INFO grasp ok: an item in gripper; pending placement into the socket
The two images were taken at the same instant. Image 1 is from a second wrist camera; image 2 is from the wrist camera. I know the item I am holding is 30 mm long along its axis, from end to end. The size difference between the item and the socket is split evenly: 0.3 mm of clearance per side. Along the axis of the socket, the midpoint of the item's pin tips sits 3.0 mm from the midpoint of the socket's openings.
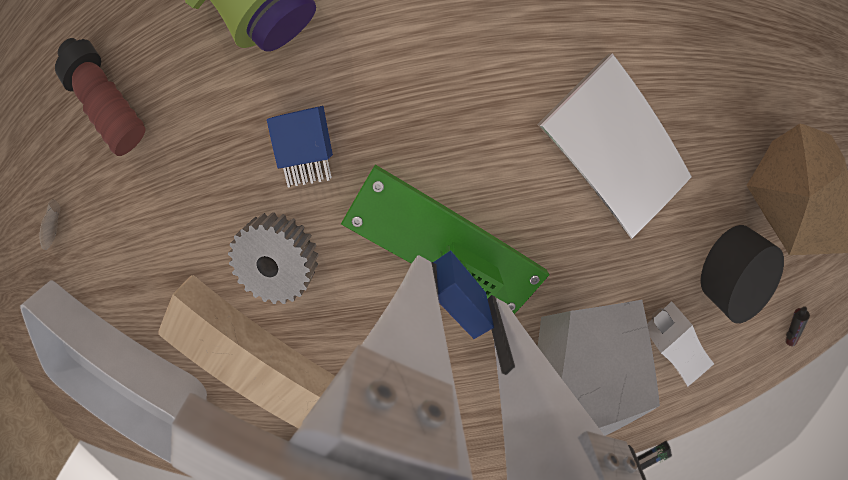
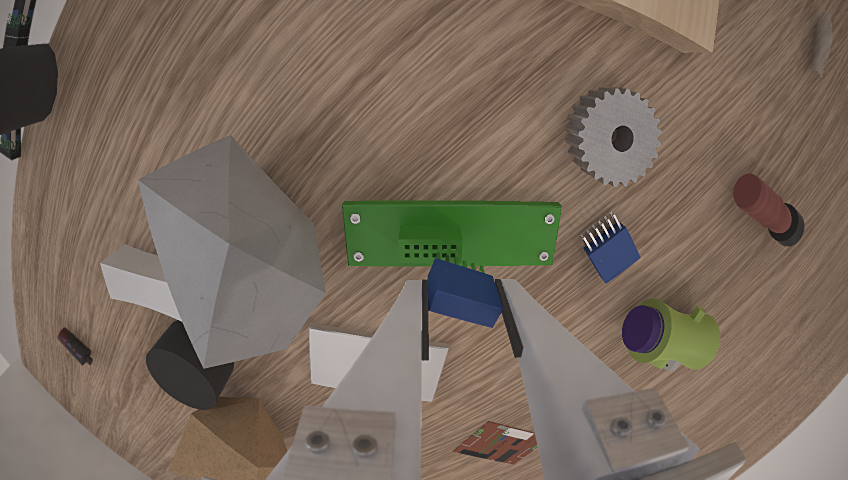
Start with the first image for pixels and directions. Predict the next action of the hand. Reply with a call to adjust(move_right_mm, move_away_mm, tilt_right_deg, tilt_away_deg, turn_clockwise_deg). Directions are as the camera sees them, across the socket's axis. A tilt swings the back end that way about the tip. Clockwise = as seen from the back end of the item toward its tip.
adjust(4.8, 10.1, 0, 0, -20)

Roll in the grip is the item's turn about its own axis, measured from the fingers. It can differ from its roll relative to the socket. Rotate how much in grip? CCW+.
+19.6°

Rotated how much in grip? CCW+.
-19.6°

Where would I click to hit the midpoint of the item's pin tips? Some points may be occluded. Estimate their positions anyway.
[457, 265]

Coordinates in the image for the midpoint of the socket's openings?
[473, 280]

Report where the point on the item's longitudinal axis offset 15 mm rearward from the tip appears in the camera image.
[461, 287]

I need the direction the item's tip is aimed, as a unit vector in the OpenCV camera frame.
[0.00, -0.43, 0.91]

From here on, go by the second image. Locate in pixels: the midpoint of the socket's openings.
[430, 251]

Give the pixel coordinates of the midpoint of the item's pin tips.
[458, 264]

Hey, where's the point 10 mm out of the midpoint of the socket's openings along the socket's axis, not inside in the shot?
[430, 264]

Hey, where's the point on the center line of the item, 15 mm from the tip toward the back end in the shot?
[461, 285]

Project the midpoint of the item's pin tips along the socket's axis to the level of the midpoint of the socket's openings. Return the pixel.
[457, 260]

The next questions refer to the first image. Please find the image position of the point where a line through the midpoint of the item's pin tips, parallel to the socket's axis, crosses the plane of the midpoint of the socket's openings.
[457, 261]
